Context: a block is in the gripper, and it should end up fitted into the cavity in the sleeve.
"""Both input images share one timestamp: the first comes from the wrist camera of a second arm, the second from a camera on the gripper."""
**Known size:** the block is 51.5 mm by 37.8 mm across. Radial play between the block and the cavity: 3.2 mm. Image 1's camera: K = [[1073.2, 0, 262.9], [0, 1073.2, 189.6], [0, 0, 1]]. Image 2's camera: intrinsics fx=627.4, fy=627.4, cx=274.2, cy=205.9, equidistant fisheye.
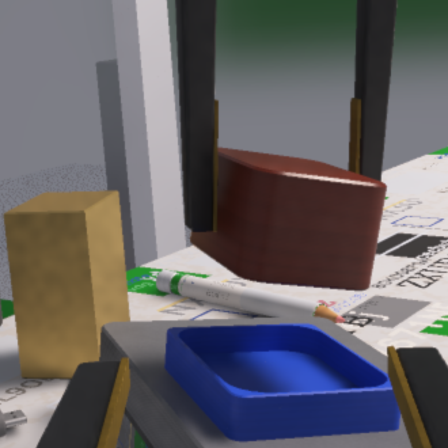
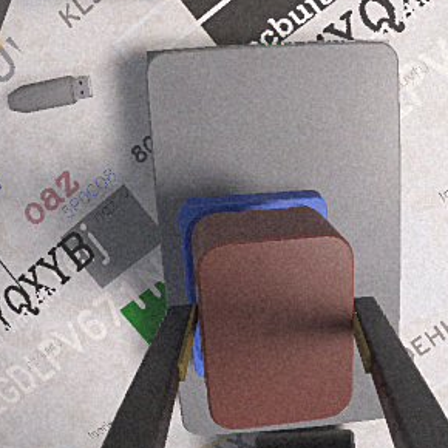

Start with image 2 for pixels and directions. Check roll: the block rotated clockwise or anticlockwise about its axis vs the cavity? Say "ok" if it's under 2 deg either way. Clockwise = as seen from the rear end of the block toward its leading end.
ok
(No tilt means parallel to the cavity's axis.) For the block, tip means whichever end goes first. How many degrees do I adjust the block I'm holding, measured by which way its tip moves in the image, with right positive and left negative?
5°
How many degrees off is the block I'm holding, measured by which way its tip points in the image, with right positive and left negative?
-5°
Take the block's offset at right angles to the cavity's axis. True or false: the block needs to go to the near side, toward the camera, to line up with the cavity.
False
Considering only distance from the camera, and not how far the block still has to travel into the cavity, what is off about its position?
It is too close to the camera
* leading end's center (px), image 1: x=275, y=265
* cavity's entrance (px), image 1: x=278, y=355
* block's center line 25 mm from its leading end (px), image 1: x=290, y=175
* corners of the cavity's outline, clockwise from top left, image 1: x=169, y=328, x=309, y=324, x=401, y=385, x=237, y=394
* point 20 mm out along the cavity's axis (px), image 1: x=283, y=282
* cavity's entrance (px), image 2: x=258, y=292
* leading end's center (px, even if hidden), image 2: x=262, y=296
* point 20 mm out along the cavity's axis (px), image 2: x=262, y=317
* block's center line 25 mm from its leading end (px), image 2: x=277, y=333
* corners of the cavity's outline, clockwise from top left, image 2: x=182, y=210, x=323, y=200, x=327, y=364, x=198, y=374
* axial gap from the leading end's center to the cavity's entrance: 23.1 mm
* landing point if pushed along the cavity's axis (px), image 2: x=258, y=269
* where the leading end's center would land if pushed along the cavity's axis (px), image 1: x=269, y=346
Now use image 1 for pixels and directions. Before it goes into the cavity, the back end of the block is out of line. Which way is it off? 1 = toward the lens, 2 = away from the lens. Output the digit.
2
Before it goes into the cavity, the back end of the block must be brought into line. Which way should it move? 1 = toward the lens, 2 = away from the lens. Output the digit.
1
